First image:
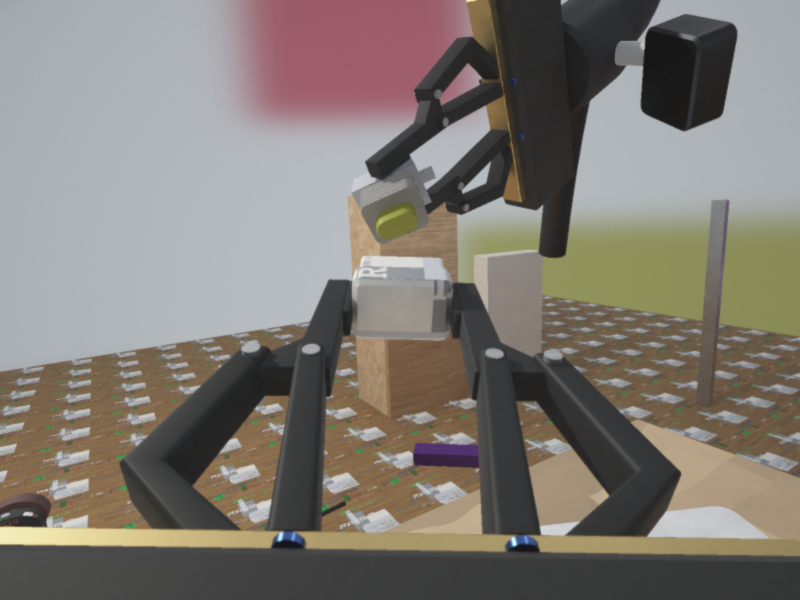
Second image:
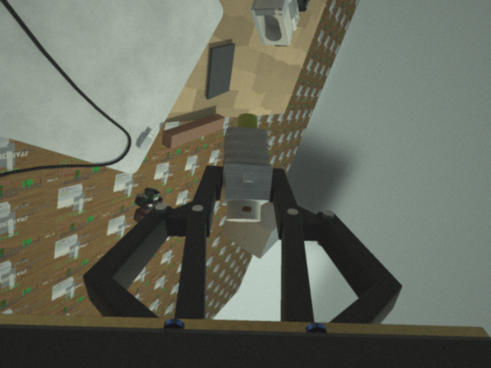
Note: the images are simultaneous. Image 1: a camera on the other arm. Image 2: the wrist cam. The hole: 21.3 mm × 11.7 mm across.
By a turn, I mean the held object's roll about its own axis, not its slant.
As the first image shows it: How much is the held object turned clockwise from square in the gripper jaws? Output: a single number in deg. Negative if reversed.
-6
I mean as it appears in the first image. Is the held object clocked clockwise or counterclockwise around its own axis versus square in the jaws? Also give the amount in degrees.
Counterclockwise, 6 degrees
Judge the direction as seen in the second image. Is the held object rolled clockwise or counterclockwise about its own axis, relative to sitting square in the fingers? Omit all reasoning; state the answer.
Clockwise
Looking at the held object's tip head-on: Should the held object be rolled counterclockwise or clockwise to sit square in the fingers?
Clockwise
